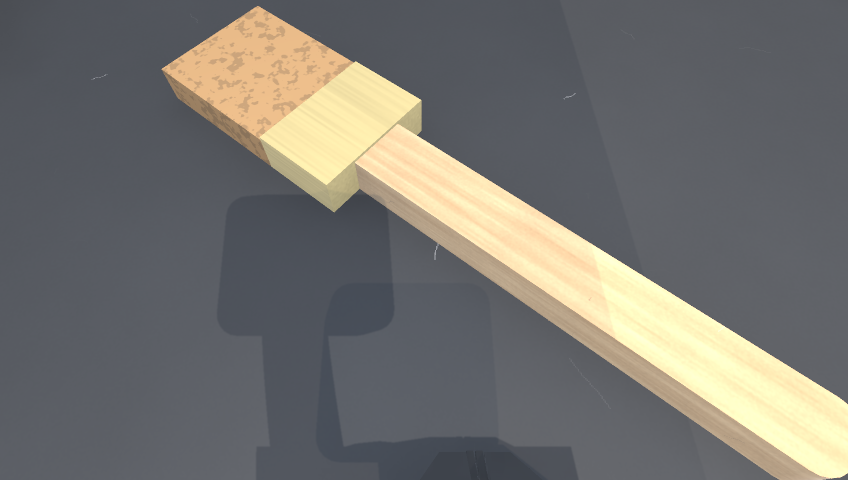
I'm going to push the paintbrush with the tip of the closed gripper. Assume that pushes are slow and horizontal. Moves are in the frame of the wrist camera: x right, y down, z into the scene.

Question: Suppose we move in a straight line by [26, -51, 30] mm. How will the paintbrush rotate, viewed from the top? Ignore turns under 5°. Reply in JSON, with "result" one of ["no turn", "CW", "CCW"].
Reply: {"result": "CCW"}

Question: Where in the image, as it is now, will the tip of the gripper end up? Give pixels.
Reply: [559, 229]

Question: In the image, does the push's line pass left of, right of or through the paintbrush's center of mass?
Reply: Right of it
